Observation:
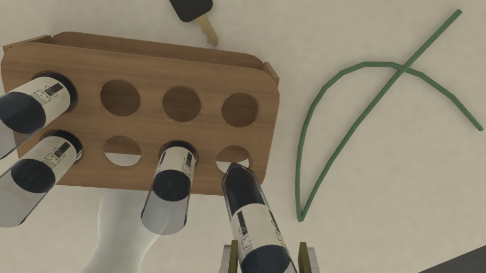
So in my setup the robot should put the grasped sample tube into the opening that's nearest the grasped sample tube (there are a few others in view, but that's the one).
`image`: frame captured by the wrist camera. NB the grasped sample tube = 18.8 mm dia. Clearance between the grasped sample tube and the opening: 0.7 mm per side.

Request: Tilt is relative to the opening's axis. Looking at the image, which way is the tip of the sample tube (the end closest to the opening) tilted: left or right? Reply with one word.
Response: left
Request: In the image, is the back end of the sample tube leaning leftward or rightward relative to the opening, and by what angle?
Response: Rightward, 7°
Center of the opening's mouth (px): (233, 161)
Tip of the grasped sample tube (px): (233, 165)
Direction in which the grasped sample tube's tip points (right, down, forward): [-0.20, -0.44, 0.88]
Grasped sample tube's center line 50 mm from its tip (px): (254, 227)
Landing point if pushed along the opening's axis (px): (233, 161)
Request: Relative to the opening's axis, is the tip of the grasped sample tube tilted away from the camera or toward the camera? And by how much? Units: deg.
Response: Toward, 1 degree
